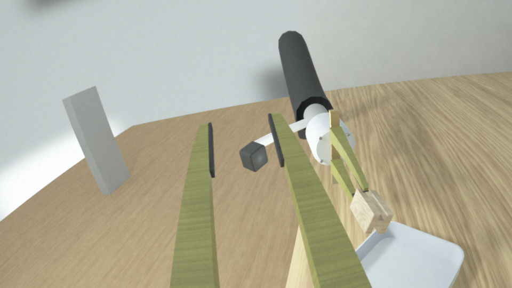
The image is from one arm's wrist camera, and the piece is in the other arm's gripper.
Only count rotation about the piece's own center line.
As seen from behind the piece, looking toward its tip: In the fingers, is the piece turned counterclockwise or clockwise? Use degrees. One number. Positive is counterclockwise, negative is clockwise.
18
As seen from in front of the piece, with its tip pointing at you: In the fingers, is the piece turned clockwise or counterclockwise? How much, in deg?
Clockwise, 18°
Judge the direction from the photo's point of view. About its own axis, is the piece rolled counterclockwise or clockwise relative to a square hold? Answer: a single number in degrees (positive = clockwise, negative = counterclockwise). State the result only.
18
